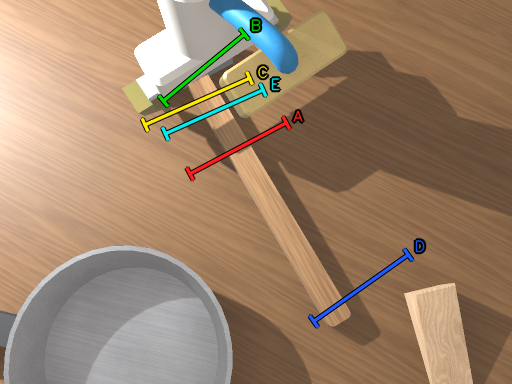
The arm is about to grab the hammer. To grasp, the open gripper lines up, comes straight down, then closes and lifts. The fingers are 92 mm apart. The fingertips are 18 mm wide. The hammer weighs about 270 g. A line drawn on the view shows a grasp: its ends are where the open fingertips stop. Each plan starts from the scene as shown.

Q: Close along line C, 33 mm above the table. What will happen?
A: The fingers miss it, and close on air.

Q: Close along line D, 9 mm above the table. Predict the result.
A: It swings in the fingers, since they grip too far from its center of mass.
